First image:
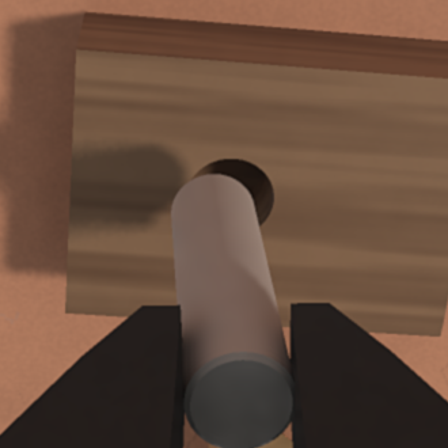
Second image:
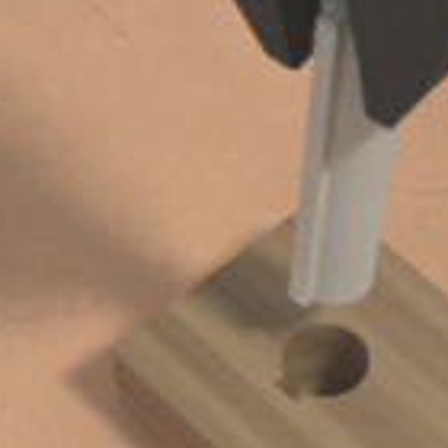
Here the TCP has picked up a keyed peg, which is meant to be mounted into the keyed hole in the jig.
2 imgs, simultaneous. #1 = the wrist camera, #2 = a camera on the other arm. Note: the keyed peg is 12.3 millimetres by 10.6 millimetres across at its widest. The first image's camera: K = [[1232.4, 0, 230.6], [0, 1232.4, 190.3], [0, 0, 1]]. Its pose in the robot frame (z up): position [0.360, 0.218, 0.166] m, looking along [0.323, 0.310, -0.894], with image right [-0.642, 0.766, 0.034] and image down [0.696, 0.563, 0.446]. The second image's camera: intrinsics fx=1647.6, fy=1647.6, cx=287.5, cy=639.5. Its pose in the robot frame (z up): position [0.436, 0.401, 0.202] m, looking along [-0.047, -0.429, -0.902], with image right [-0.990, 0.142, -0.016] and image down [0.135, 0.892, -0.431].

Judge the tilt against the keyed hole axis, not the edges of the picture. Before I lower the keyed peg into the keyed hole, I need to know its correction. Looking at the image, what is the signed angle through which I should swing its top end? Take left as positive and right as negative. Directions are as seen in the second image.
4.7°
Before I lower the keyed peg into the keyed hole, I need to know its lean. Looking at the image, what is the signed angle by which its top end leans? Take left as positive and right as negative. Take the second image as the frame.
-4.7°
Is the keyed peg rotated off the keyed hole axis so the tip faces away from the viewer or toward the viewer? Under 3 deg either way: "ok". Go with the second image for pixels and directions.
ok
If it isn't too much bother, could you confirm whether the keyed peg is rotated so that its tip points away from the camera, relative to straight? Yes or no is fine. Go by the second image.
No
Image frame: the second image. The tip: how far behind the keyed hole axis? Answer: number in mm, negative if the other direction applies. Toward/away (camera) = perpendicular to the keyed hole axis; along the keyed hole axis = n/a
5
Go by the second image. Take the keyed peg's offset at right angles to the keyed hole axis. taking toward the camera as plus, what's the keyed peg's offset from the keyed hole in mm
-5 mm
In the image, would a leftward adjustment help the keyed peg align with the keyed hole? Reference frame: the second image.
Yes
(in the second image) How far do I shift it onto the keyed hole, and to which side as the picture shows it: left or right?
1 mm to the left
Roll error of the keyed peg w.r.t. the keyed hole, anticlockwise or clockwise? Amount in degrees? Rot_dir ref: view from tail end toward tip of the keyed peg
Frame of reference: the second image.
3.7 deg anticlockwise
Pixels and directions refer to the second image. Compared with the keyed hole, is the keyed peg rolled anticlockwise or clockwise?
Anticlockwise
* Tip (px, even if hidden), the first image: [212, 211]
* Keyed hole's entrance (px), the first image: [230, 198]
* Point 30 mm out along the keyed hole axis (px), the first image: [239, 315]
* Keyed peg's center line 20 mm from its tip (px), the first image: [223, 280]
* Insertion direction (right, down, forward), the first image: [-0.03, -0.45, 0.89]
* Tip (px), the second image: [332, 275]
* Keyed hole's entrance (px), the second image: [326, 360]
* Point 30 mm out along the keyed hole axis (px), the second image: [327, 214]
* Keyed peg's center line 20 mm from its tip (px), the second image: [347, 166]
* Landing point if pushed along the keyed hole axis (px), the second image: [332, 330]
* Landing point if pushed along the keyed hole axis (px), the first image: [210, 170]
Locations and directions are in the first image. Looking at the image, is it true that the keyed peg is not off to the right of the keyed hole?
Yes
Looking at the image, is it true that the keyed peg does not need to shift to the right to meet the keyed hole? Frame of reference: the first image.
No
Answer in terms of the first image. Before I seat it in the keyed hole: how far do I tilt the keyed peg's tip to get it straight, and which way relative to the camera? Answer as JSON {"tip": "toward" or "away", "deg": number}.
{"tip": "toward", "deg": 4.6}
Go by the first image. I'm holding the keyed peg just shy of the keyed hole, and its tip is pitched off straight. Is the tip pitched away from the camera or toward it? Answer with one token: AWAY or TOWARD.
AWAY
